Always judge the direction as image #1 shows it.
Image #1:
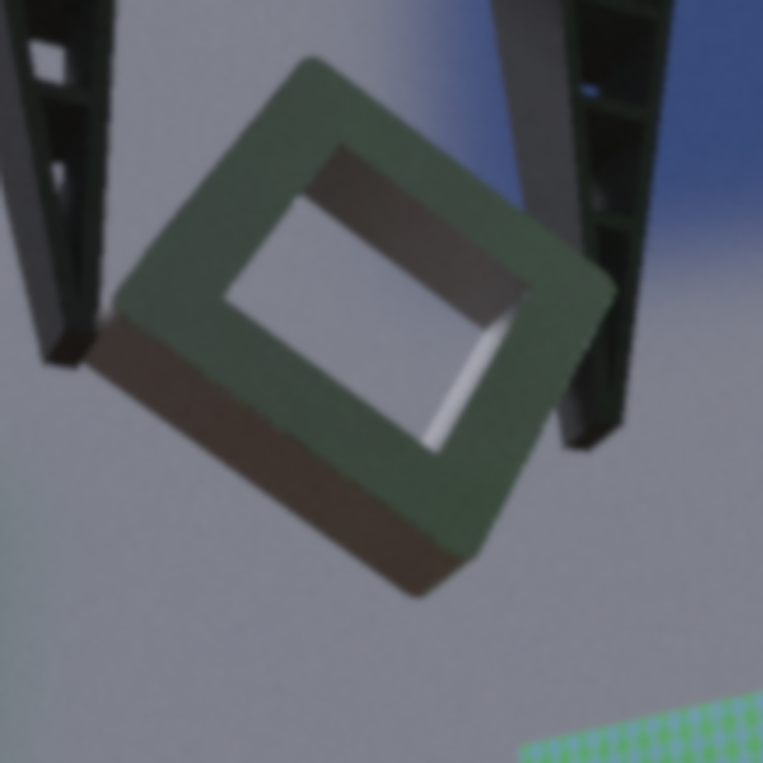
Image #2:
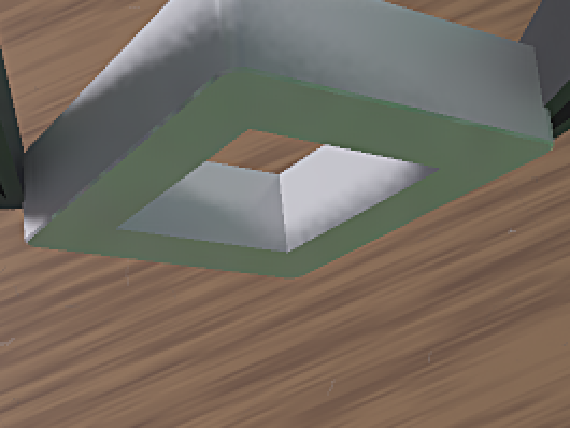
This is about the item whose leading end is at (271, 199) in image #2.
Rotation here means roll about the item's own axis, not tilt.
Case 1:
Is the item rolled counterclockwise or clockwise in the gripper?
clockwise
